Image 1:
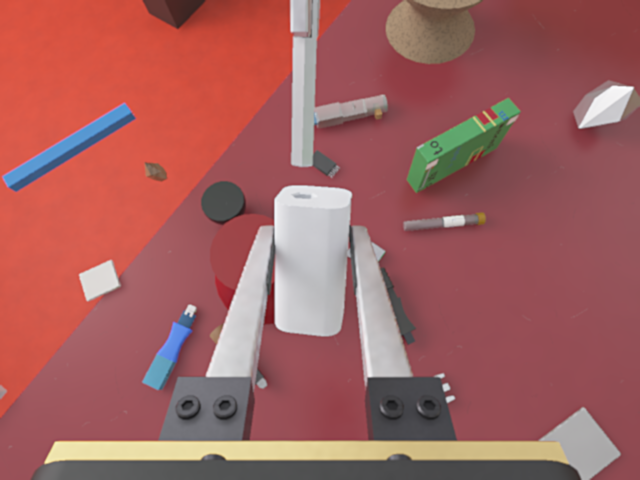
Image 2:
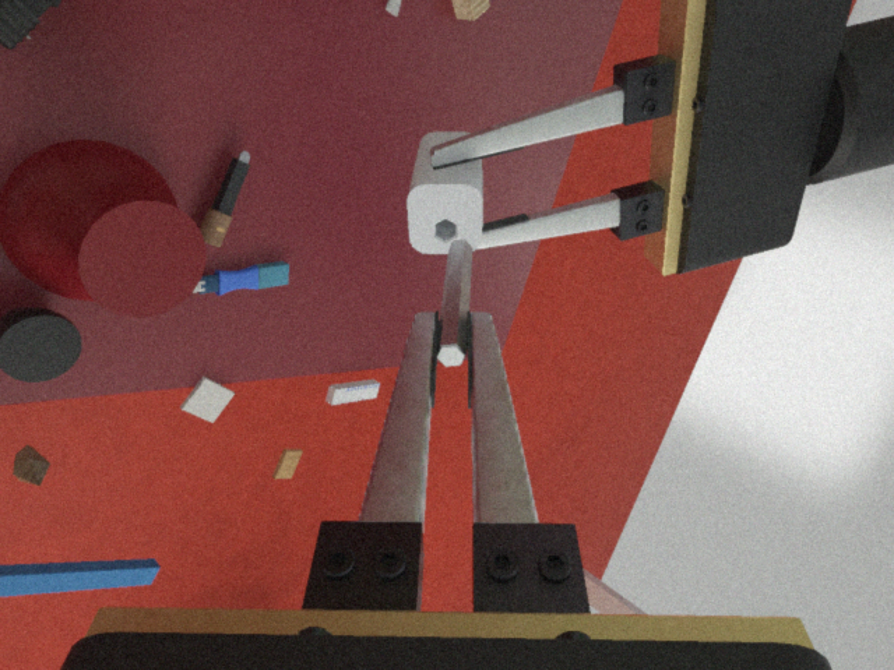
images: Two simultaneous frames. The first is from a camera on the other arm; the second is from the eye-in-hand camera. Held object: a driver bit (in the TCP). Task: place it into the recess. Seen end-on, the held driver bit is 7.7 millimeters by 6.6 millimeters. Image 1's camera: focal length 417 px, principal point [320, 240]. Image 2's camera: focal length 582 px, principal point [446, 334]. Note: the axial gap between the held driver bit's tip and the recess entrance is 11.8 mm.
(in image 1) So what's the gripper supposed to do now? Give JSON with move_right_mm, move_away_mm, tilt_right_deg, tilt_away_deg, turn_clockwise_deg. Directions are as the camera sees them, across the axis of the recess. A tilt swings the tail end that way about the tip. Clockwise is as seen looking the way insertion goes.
{"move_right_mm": 0.9, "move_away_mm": 5.1, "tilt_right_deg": 0, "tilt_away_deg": -1, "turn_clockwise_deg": -21}
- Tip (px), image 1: [302, 164]
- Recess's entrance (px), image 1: [304, 195]
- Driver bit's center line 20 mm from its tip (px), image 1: [303, 99]
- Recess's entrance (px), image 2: [445, 230]
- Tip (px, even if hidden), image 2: [460, 248]
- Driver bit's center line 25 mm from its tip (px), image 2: [456, 293]
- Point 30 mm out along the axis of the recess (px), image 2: [440, 279]
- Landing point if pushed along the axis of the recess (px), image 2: [461, 230]
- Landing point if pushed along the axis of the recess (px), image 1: [301, 199]
